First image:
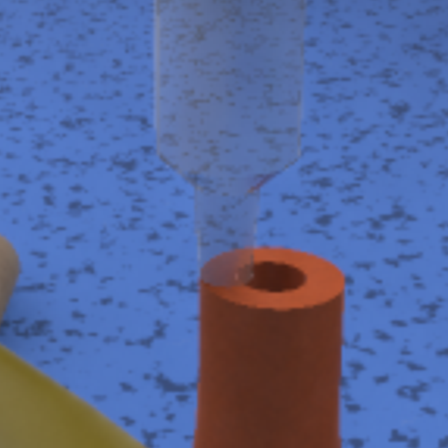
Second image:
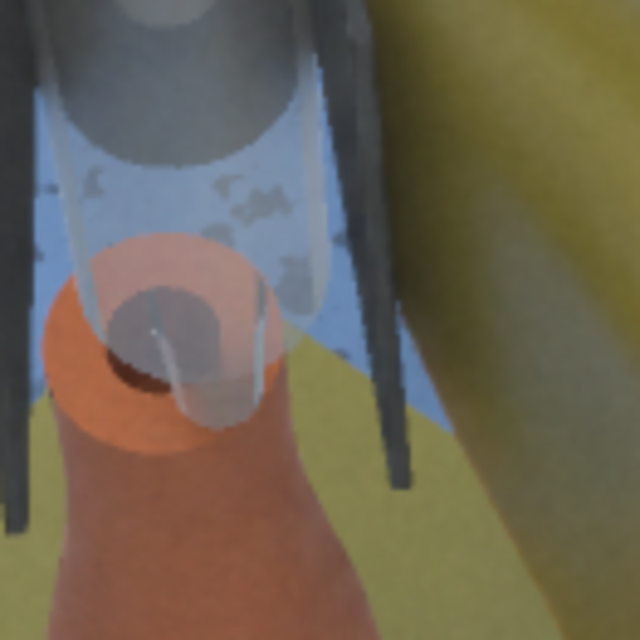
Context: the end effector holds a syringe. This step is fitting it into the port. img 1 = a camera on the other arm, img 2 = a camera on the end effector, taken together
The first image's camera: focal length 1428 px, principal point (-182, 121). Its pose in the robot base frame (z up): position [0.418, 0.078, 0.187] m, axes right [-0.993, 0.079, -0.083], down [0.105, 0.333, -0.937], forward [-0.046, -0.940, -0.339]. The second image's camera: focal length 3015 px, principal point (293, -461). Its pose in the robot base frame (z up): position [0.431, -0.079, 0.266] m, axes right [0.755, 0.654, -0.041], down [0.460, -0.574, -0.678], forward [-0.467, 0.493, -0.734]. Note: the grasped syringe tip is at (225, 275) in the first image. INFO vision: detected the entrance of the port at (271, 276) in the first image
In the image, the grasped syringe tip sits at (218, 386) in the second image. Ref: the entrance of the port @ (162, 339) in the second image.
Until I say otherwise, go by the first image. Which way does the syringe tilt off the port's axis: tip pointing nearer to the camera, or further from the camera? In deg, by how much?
0°

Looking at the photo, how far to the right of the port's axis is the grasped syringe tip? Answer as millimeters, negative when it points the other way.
-3.9

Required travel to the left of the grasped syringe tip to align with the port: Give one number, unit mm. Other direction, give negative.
-3.9

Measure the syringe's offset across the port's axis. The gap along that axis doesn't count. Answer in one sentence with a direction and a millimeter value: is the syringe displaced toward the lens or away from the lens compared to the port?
It is displaced 1.2 mm toward the lens.

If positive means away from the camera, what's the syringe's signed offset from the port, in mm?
-1.2 mm

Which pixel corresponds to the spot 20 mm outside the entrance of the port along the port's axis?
(277, 61)

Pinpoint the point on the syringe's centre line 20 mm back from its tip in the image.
(228, 59)

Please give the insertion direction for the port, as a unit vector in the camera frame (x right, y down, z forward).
[0.08, 0.94, 0.34]

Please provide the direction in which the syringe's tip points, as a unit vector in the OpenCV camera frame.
[0.08, 0.94, 0.34]

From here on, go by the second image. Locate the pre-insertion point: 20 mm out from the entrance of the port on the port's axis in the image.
(130, 128)

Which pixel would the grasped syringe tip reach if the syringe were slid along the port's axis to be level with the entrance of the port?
(218, 391)

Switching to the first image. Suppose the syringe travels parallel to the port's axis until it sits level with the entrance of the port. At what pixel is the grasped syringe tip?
(225, 280)

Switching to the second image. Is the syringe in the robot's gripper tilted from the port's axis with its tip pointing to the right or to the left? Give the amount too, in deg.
0°
